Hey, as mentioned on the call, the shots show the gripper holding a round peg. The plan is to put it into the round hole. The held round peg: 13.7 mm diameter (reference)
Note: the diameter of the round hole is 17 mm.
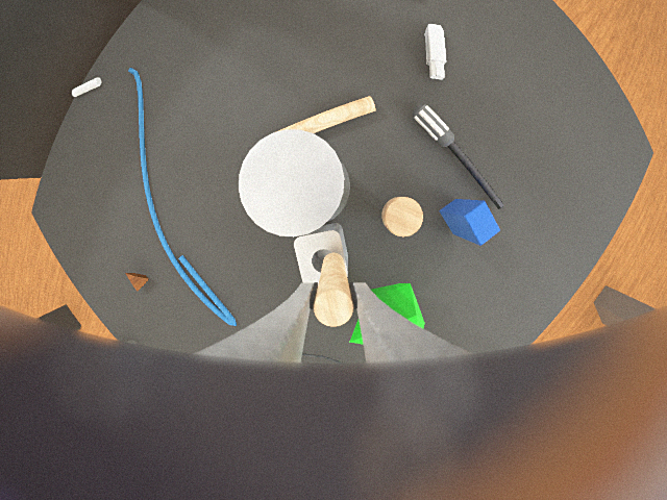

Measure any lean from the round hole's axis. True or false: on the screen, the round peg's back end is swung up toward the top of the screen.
True

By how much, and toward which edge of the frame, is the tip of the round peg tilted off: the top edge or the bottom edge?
4° toward the bottom edge

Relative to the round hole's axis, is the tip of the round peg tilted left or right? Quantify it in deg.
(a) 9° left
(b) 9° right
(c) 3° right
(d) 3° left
d

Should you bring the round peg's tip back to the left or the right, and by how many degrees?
The right, 3°

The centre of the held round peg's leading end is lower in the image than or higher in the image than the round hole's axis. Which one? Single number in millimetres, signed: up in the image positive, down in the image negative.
0.8
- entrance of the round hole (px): (323, 261)
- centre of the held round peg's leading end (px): (333, 262)
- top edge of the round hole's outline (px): (323, 249)
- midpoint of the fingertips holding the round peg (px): (333, 286)
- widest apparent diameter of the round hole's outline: 25 px
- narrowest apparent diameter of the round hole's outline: 24 px
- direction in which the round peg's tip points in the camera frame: [0.00, -0.13, 0.99]
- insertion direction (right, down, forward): [0.06, -0.19, 0.98]

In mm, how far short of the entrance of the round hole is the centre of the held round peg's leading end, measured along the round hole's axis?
Can't tell exactly when looking along the axis: roughly 0 to 19 mm. A look from the side would help.
